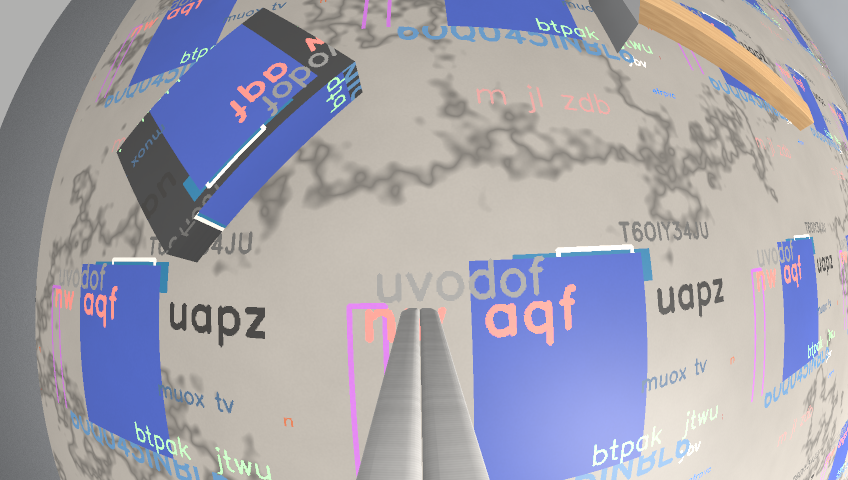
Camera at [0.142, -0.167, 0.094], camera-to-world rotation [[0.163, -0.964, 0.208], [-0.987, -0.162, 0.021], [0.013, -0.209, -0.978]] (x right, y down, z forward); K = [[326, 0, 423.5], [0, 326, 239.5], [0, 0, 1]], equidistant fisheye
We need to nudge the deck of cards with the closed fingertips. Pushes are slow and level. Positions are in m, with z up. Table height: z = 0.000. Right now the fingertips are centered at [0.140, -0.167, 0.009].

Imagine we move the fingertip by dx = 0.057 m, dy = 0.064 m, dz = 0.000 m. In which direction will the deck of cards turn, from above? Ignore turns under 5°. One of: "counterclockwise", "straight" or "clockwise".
counterclockwise
